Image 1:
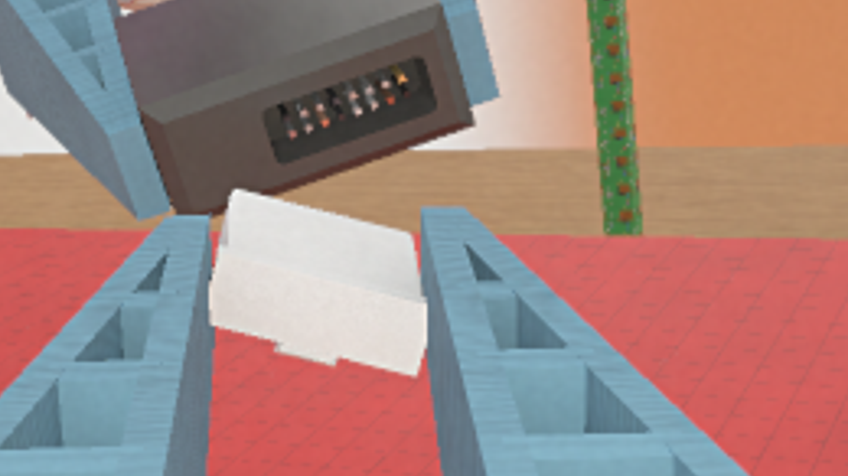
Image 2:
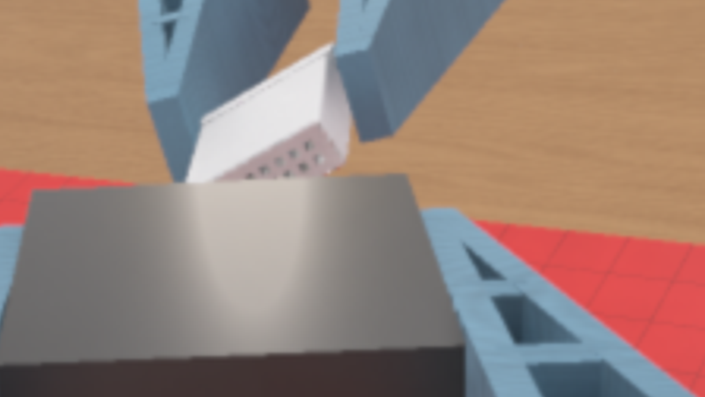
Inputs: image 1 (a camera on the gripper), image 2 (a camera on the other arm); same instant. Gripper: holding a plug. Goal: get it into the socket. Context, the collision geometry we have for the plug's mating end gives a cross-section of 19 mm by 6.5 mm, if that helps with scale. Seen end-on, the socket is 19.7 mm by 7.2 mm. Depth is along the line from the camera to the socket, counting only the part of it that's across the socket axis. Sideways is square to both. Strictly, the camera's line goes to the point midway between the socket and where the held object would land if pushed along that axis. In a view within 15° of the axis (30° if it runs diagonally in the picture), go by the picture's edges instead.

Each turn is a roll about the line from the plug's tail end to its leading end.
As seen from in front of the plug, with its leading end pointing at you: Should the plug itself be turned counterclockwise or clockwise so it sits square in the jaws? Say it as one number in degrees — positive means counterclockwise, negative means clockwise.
-17.1
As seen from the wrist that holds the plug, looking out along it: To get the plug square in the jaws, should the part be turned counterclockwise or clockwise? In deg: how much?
17.1 deg counterclockwise
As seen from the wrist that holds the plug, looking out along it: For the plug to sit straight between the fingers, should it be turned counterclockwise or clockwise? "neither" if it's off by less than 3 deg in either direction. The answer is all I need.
Counterclockwise
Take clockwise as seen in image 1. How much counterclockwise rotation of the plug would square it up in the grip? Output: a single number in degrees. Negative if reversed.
17.1
